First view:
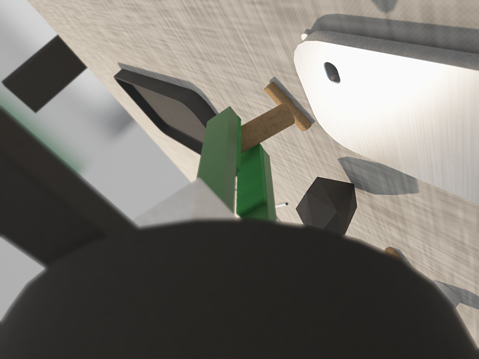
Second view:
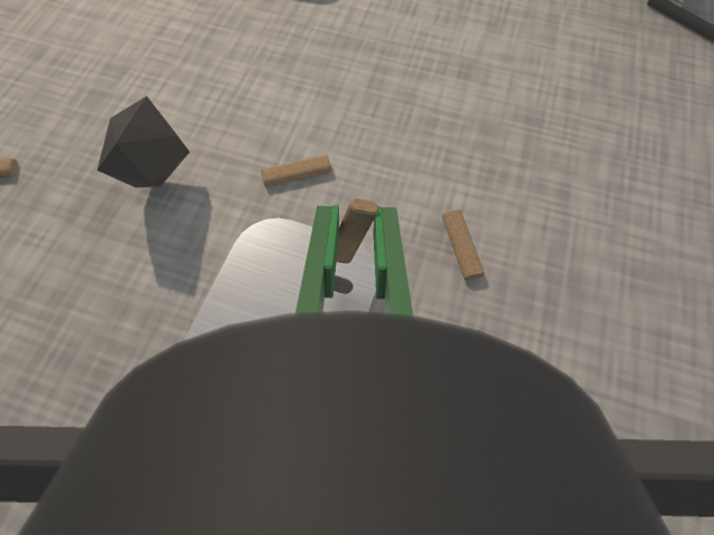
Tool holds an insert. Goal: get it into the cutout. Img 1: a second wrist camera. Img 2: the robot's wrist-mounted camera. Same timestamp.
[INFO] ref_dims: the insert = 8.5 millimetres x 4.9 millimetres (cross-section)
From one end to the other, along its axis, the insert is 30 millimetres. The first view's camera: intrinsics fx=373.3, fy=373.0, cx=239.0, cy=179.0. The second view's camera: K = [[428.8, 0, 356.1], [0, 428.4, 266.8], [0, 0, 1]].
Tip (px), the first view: (290, 112)
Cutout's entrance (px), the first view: (332, 73)
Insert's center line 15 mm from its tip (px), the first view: (254, 132)
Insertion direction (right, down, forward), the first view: [0.68, -0.71, 0.18]
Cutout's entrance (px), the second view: (340, 284)
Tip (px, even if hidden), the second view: (339, 257)
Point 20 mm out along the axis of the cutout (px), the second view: (339, 263)
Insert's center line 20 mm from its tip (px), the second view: (355, 225)
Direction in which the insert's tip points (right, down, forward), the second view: [-0.27, 0.46, 0.85]
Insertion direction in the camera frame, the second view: [-0.01, 0.39, 0.92]
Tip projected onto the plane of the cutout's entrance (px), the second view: (341, 280)
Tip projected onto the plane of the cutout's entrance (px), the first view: (328, 73)
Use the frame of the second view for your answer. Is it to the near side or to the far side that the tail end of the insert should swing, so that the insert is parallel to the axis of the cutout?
Near side
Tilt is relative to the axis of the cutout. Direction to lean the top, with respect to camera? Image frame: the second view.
Toward the camera.
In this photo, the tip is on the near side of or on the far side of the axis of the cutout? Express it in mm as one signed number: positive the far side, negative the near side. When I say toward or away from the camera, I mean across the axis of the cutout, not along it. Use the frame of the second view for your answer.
2.0
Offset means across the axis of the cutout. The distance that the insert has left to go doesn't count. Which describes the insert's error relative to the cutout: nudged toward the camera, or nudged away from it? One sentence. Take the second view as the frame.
It's nudged away from the camera.
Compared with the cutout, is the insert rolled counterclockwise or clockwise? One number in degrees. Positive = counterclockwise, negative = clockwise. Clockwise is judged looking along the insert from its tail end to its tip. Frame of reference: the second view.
18
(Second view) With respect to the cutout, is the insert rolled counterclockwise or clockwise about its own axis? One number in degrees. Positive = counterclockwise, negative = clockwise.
18
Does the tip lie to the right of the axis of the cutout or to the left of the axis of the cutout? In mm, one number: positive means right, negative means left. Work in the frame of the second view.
0.4
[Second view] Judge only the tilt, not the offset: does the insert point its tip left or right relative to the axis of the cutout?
Left
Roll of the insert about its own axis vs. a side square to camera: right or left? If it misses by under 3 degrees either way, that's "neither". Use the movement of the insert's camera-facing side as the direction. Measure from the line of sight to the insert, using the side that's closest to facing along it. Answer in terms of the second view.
Right
